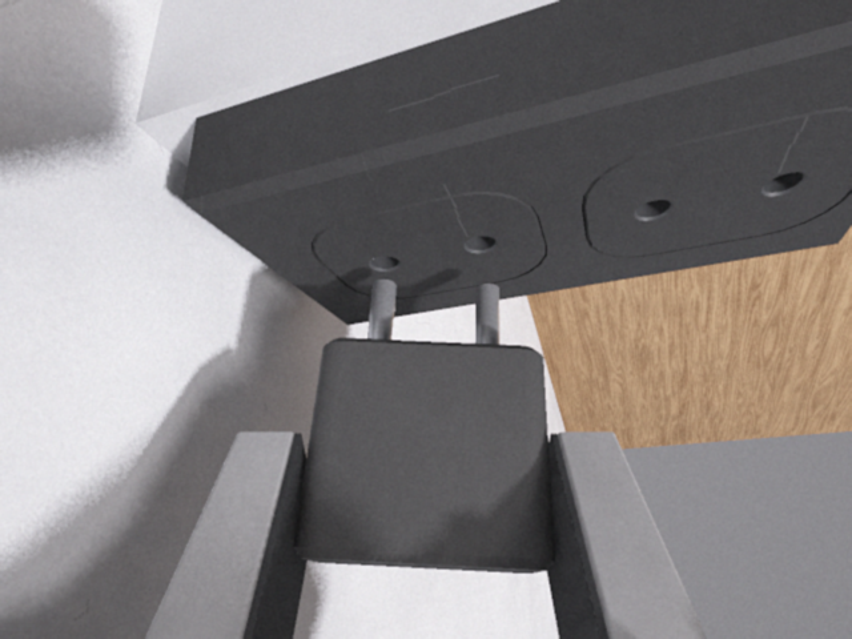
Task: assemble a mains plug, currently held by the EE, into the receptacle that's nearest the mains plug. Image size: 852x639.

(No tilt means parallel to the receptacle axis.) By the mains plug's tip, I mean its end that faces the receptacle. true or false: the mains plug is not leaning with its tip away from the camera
false

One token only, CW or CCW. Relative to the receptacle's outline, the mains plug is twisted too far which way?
CW

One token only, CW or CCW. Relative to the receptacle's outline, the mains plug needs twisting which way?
CCW

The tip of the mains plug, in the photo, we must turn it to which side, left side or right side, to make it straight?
left

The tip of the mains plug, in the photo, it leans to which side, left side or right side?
right

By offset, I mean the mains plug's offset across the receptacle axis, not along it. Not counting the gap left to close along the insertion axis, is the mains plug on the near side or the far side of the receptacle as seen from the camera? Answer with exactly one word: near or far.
far

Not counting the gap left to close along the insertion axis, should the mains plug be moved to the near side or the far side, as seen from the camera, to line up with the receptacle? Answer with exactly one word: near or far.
near
